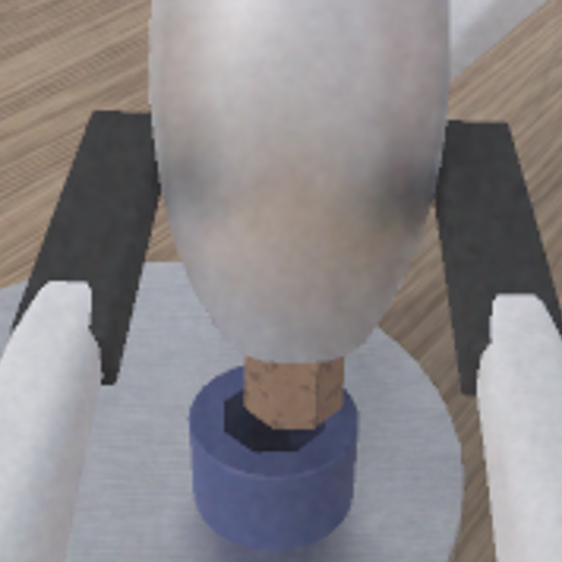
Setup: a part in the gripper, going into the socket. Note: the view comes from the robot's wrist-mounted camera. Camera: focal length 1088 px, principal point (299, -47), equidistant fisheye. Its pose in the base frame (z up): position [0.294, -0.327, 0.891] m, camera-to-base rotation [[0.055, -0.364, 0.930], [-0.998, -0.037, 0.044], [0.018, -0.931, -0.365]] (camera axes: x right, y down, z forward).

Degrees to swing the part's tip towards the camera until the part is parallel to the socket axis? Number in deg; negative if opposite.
0.0
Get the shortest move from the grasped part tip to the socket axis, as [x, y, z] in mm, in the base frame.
[-0.7, 2.6, 0.0]
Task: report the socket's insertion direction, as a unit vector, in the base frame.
[0.00, 0.00, -1.00]
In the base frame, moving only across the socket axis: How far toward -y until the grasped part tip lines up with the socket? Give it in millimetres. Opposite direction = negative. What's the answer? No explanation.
-3
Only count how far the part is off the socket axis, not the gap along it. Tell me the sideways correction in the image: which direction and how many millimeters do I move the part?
Left, 3 mm
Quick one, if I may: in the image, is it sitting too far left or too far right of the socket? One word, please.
right
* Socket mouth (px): (273, 415)
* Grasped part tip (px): (292, 397)
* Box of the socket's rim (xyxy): [223, 381, 324, 452]
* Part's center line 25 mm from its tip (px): (295, 256)
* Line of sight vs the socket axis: 44.2°
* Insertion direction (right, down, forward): [-0.02, 0.93, 0.37]
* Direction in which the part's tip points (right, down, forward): [-0.02, 0.93, 0.37]
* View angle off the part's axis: 45.2°
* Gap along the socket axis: 3 mm
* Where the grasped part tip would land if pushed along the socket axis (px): (292, 413)
